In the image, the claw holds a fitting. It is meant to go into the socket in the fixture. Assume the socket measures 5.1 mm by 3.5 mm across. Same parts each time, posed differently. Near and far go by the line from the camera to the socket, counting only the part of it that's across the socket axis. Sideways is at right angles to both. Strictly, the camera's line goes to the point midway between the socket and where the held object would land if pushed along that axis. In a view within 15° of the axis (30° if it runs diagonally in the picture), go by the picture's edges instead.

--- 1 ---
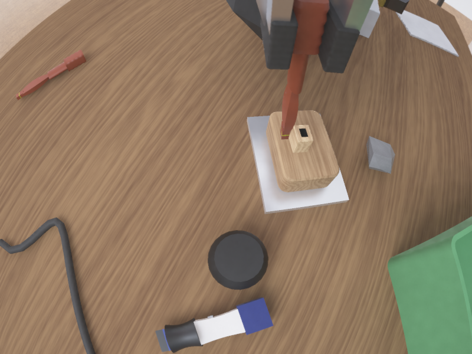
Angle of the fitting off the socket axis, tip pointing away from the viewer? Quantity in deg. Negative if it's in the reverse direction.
3
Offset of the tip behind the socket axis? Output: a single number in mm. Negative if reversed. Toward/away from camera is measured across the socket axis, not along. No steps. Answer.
-8
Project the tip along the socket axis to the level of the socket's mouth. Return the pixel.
(283, 137)

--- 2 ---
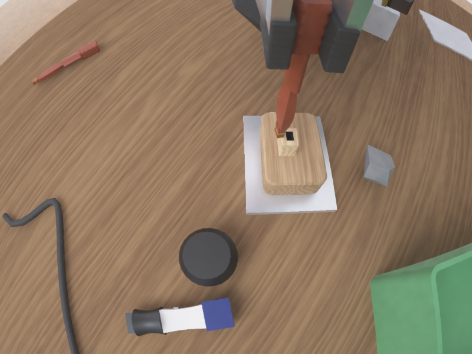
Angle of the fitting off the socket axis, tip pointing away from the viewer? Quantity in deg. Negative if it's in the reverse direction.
0
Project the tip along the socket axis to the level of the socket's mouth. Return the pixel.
(278, 135)

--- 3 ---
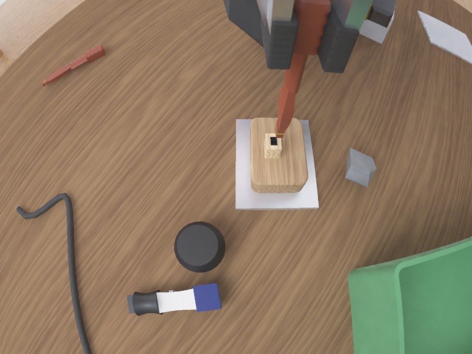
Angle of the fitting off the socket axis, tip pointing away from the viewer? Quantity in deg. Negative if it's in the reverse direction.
-2
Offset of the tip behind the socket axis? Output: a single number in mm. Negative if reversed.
-4
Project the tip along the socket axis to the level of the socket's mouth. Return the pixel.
(275, 148)

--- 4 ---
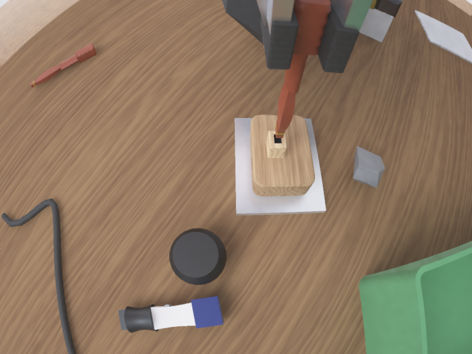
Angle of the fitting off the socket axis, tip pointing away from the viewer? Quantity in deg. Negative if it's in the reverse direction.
0
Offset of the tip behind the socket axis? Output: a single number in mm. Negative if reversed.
0
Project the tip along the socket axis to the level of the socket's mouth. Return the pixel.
(277, 138)

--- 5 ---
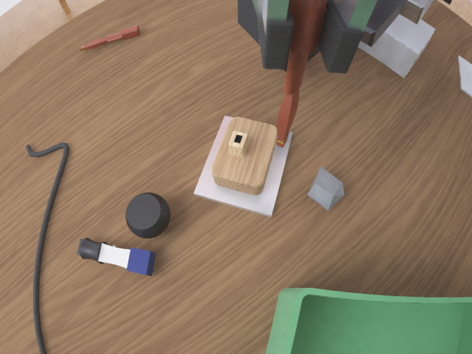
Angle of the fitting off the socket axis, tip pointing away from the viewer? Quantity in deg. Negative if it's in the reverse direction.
-6
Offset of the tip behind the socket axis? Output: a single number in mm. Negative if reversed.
-13
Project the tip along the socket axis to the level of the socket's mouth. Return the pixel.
(276, 163)

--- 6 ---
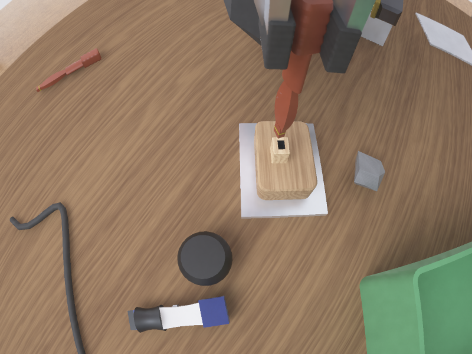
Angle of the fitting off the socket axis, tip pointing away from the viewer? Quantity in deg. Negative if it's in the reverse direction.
0
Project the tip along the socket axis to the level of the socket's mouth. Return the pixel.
(276, 144)

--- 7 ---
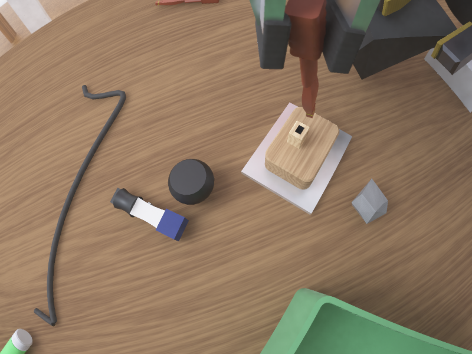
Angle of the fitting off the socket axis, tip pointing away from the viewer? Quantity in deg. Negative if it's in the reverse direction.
12
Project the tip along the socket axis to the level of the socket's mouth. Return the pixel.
(305, 130)

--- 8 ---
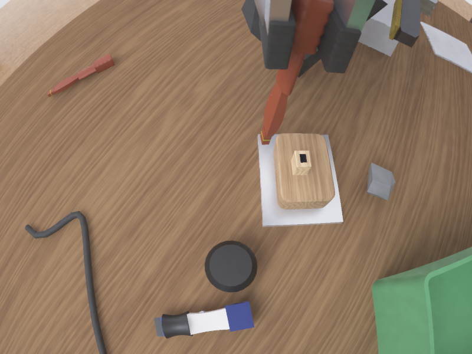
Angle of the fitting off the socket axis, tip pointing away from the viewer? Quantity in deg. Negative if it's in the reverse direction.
-7
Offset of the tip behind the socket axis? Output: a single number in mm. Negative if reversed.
-8
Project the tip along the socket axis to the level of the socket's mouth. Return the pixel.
(261, 159)
